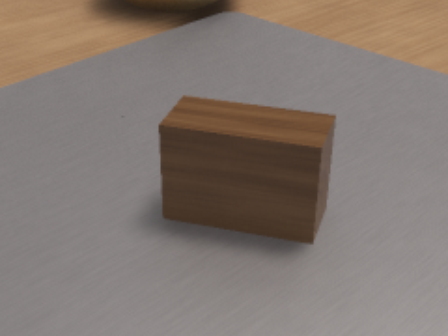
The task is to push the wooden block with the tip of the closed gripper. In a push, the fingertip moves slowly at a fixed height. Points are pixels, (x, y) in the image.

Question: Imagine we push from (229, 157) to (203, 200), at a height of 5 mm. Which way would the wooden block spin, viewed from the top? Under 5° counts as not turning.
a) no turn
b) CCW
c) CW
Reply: b
